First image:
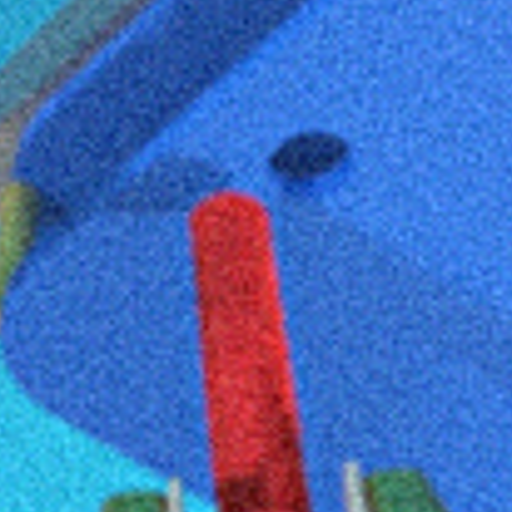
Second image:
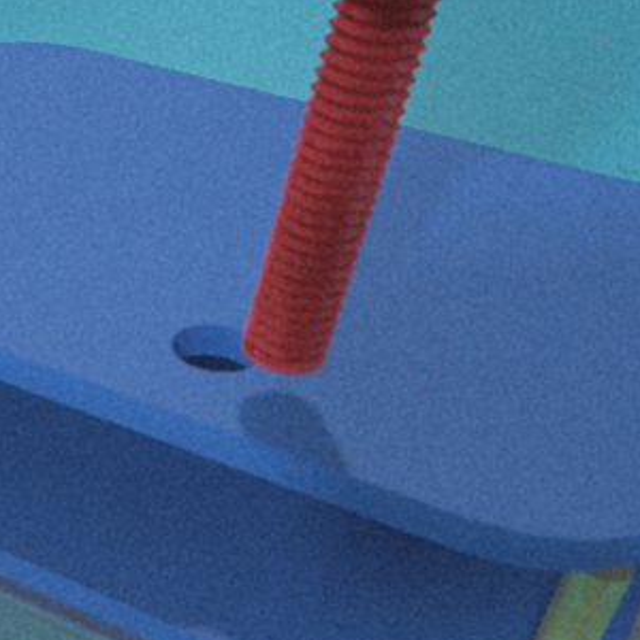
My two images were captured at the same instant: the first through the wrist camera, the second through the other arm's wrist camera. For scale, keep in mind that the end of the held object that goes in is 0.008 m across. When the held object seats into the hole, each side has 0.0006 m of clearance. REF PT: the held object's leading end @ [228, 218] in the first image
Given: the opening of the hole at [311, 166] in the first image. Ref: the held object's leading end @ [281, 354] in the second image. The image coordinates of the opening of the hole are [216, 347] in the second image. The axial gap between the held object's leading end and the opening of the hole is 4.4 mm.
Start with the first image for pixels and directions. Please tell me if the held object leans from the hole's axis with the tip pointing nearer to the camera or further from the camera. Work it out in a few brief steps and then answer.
If it were straight, the held object would be seen about 41° from end-on
It's seen about 46° from end-on
Its back end leans 46 - 41 = 5° further from the camera, so its tip points nearer to the camera
=> nearer
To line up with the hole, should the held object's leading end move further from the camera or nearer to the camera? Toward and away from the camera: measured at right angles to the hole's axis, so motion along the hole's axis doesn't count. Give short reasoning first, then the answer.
The first image: tip at [228, 218], hole at [311, 166]
The second image: tip at [281, 354], hole at [216, 347]
Let g be the gap along the axis, d the offset away from the first image's camera, and s the offset to the right in the first image
s ≈ -9.2 mm
In the first image it looks 3.5 mm out along the axis: 0.64 g + 0.77 d + 0.04 s = 3.5
In the second image it looks 6.0 mm across the axis (right is positive): 0.85 d - 0.53 s = 6.0
Solving: g = 4.5 mm, d = 1.3 mm
=> nearer
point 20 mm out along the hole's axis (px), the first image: [340, 307]
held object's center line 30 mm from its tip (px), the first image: [260, 480]
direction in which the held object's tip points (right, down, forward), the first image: [-0.05, -0.60, 0.80]
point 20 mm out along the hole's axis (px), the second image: [250, 156]
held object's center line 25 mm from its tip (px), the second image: [361, 87]
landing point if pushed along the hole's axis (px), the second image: [273, 394]
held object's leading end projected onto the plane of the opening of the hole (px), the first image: [225, 190]
